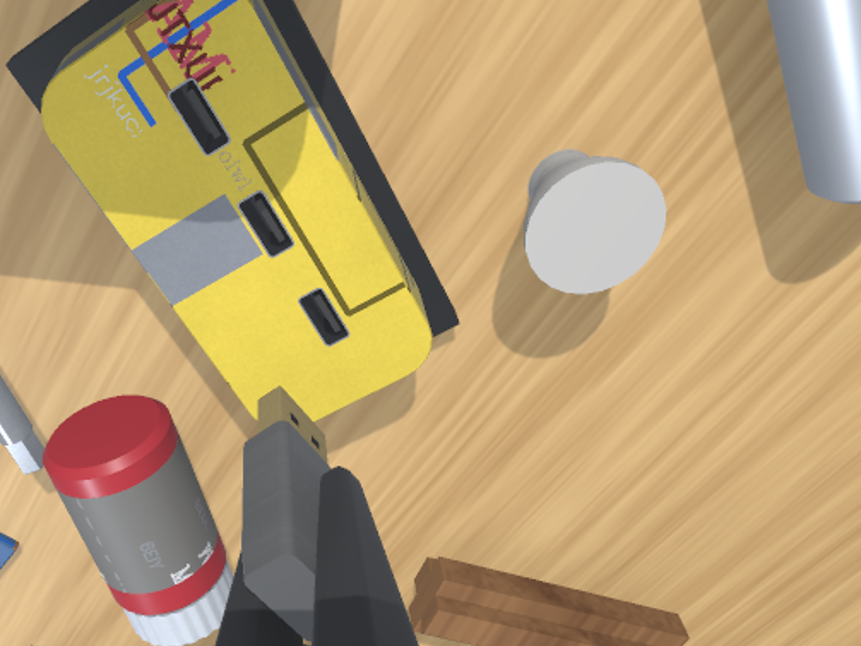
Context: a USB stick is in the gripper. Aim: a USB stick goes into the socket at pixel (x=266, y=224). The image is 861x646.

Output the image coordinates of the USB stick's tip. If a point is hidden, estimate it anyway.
(291, 417)

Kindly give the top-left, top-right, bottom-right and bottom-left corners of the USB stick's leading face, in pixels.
(256, 399), (280, 384), (326, 435), (303, 449)

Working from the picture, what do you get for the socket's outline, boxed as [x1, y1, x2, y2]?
[238, 190, 293, 257]

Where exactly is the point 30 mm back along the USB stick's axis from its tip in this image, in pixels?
(298, 546)

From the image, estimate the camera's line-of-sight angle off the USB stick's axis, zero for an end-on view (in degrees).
34 degrees

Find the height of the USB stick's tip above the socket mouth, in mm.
56.9 mm

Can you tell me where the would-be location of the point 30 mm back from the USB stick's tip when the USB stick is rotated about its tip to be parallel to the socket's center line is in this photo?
(298, 546)

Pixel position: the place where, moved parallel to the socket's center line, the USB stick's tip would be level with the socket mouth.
(283, 260)

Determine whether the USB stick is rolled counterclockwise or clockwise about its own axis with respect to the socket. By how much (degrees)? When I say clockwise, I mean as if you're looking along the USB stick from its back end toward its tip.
Counterclockwise, 7 degrees

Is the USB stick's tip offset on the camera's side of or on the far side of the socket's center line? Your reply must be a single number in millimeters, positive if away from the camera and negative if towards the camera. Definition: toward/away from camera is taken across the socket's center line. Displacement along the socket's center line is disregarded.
7.7

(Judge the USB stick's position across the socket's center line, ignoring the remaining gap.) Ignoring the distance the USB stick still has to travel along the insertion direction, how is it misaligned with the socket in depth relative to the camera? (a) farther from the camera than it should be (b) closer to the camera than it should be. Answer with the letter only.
a
